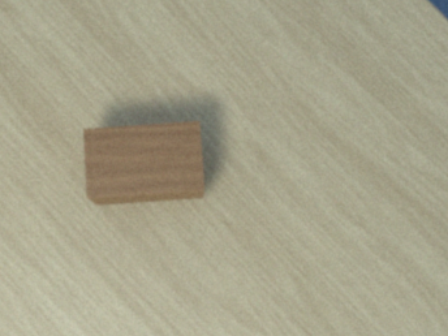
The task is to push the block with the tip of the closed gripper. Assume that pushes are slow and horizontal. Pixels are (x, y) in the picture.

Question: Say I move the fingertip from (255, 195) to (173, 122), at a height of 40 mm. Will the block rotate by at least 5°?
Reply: Yes.
